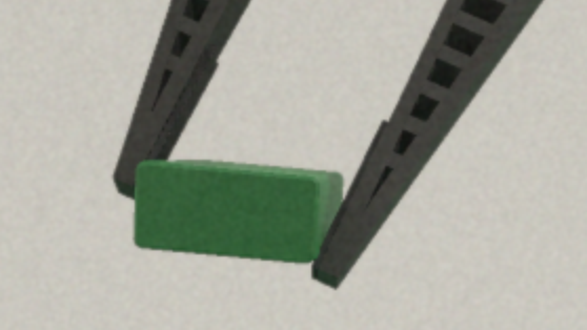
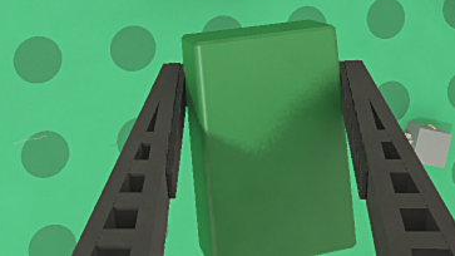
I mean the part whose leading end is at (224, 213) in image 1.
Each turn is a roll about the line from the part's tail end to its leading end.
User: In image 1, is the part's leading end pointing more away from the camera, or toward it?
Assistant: Toward

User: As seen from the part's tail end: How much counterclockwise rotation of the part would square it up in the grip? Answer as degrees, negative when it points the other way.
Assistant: 18

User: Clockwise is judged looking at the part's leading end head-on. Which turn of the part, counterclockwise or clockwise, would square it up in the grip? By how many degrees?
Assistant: Clockwise, 18°

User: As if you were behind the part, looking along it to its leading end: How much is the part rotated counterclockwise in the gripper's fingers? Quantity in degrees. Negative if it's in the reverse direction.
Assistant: -18

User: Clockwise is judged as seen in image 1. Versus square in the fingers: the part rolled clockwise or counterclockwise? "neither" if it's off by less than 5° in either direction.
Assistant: Counterclockwise
